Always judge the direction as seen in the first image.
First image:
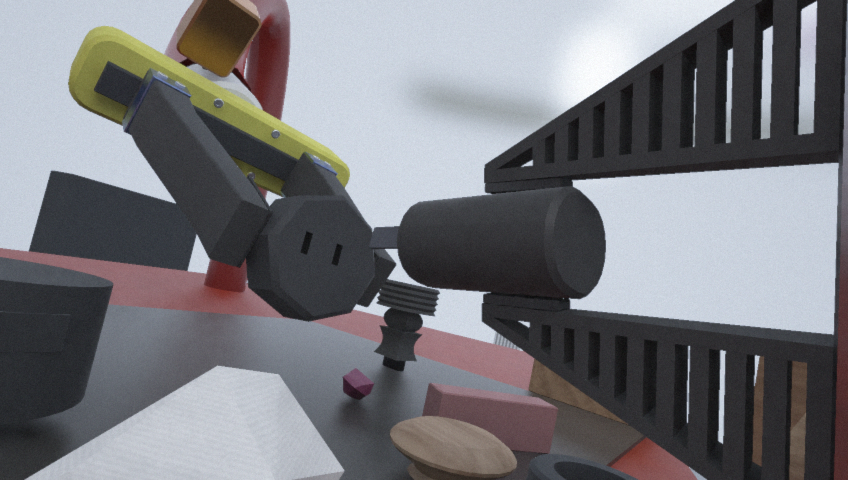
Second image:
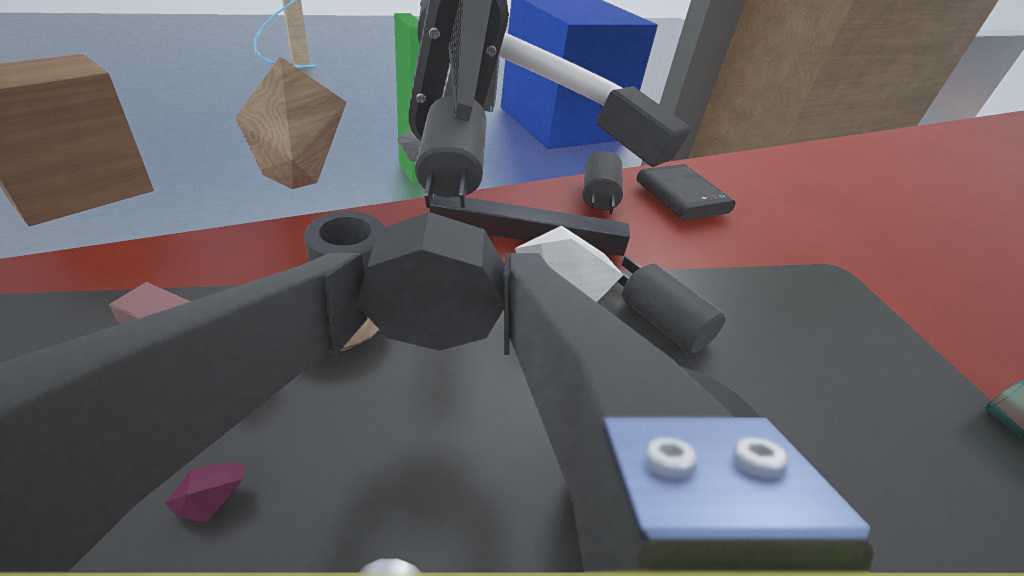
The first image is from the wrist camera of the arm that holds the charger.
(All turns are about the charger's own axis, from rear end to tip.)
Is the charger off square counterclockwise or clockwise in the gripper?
clockwise
